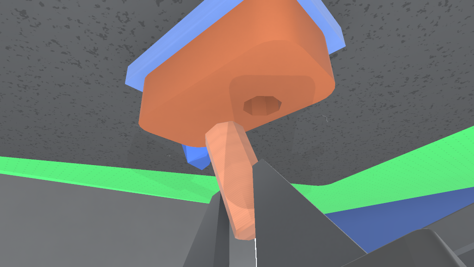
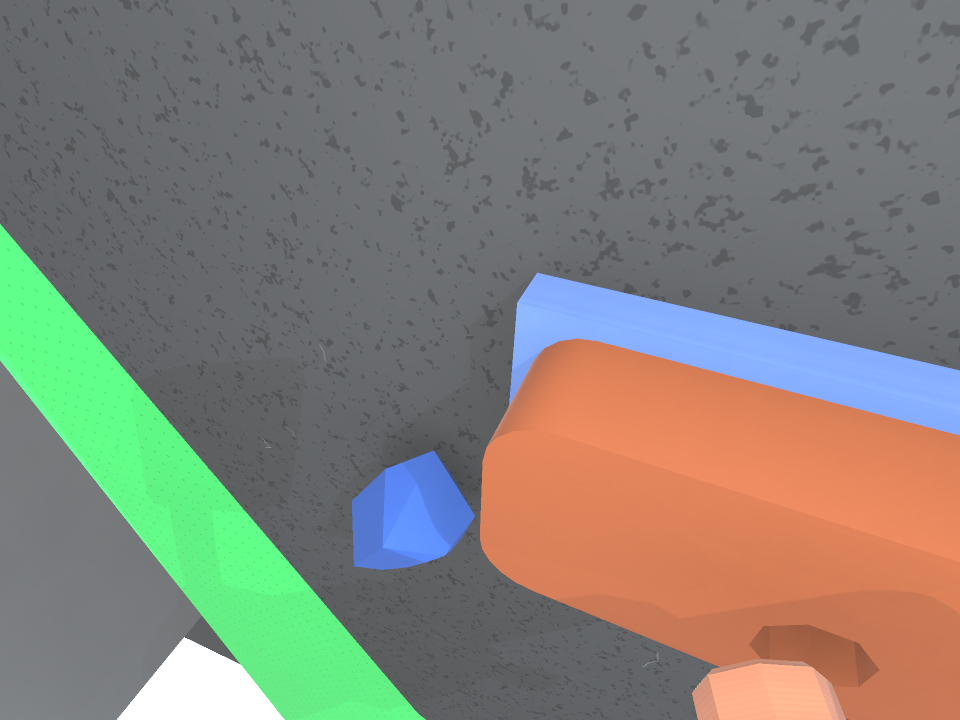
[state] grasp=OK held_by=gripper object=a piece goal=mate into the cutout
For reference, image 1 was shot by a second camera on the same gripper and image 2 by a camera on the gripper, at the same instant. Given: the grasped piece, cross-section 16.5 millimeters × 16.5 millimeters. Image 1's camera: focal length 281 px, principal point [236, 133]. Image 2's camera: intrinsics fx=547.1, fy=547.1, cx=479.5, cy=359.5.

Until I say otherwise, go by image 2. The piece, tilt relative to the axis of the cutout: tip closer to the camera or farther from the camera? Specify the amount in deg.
8° closer

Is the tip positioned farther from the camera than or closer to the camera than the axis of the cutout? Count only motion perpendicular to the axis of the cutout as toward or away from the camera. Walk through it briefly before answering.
Image 2: tip at [757, 680], cutout at [810, 656]
Image 1: tip at [223, 133], cutout at [262, 106]
Let g be the gap along the axis, d the offset away from image 2's camera, and s the offset to the right in image 2
s ≈ -7.1 mm
In image 2 it looks 4.4 mm out along the axis: 0.87 g + 0.49 d + 0.02 s = 4.4
In image 1 it looks -17.5 mm across the axis (right is positive): 0.81 d + 0.58 s = -17.5
Solving: g = 14.5 mm, d = -16.5 mm
Final answer: closer

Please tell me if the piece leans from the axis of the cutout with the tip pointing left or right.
left
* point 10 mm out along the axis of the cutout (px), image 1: [263, 125]
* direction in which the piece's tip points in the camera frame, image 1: [-0.31, -0.74, 0.60]
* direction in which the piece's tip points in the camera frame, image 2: [0.04, -0.66, 0.75]
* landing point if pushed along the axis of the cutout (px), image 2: [759, 588]
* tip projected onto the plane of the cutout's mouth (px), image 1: [223, 105]

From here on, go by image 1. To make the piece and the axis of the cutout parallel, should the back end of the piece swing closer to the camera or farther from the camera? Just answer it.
farther
